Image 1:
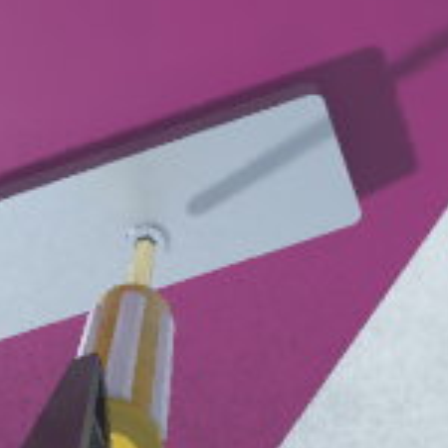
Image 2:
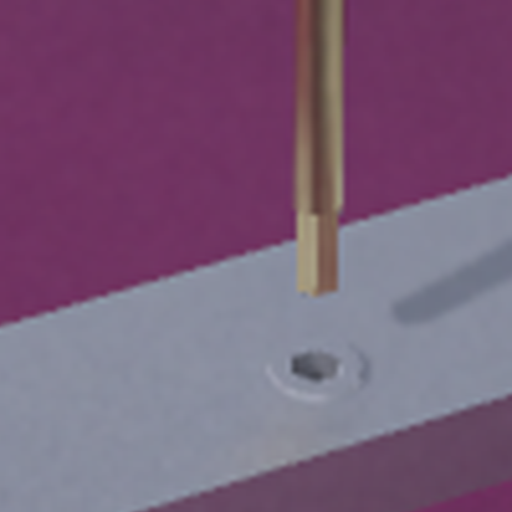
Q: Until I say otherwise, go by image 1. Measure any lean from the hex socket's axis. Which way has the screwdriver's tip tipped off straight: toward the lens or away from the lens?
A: Away from the lens, by 4°.
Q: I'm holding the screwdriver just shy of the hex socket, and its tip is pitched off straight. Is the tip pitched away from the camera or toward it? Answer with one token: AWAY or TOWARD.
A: AWAY
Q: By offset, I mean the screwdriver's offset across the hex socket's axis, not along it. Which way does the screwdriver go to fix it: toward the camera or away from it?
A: Away from the camera, 2 mm.
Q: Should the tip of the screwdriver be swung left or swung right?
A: It should be swung left.
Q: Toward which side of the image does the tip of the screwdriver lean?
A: Right
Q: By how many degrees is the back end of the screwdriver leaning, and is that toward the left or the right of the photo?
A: 3°, toward the left.
